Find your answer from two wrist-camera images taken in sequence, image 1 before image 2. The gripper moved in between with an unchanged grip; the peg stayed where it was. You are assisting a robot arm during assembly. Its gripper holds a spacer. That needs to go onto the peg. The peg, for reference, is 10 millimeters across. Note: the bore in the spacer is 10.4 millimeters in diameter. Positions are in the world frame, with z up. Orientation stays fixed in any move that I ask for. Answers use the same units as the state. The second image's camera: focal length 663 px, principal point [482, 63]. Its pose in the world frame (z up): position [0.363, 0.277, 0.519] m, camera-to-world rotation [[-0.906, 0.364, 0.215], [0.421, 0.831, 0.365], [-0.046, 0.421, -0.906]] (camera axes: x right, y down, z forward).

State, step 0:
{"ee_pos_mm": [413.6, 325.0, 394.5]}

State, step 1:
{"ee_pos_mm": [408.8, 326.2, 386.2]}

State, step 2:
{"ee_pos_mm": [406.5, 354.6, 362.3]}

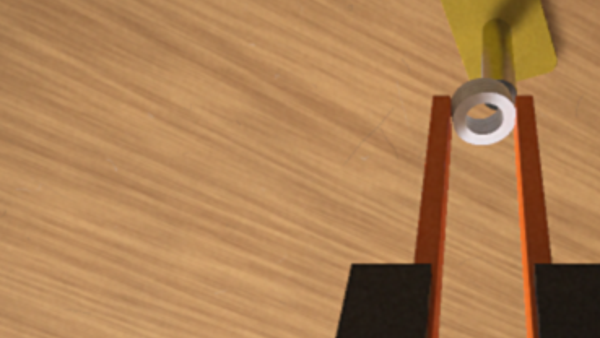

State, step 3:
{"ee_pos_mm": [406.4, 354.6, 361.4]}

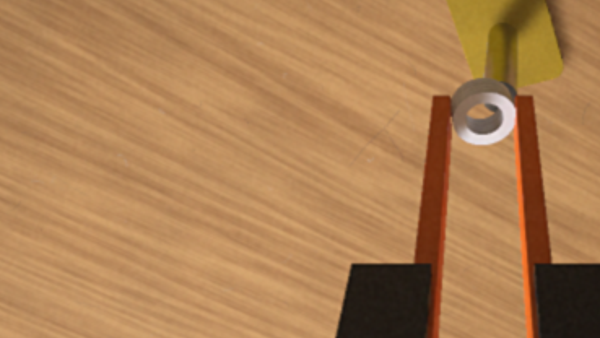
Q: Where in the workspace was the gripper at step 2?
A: [406.5, 354.6, 362.3]
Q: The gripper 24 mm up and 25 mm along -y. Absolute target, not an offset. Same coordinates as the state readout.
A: [406.4, 329.6, 385.4]
